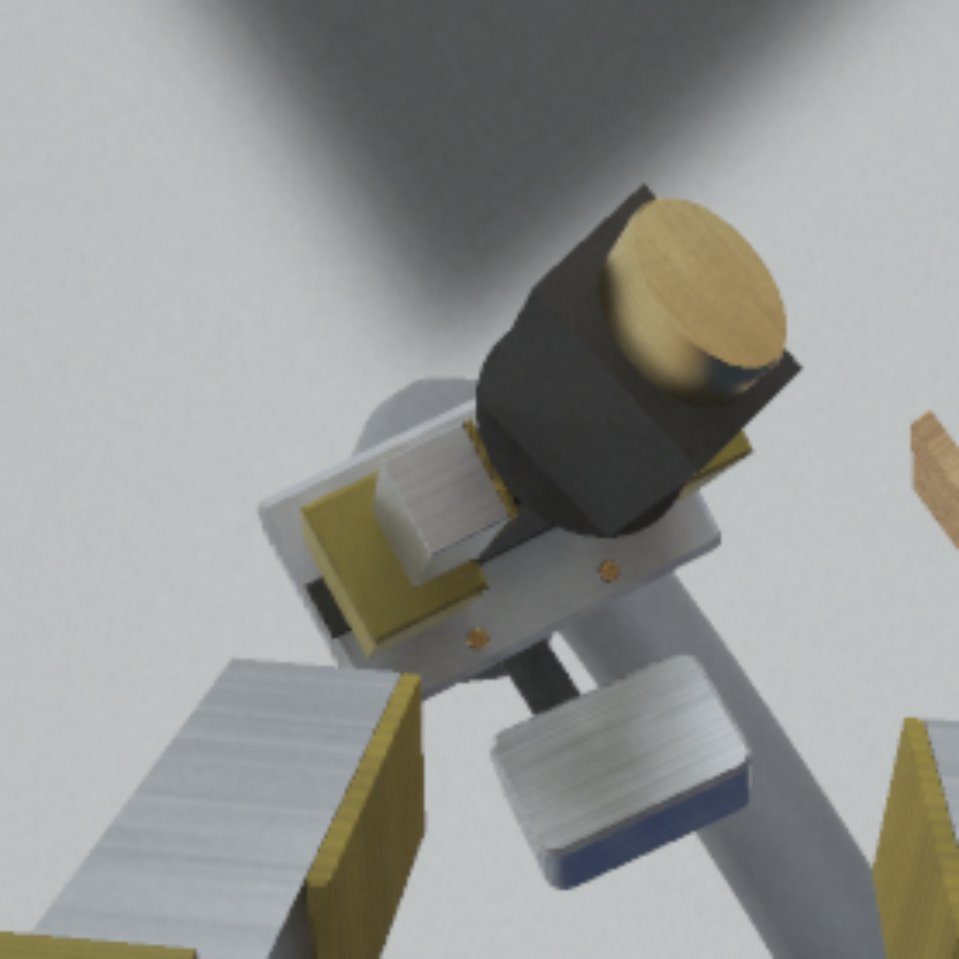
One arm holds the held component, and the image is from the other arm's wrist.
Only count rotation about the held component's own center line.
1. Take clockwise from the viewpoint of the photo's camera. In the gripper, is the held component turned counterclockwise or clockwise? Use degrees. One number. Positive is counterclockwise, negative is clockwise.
17
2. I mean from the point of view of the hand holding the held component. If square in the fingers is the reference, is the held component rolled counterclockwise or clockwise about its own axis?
Clockwise
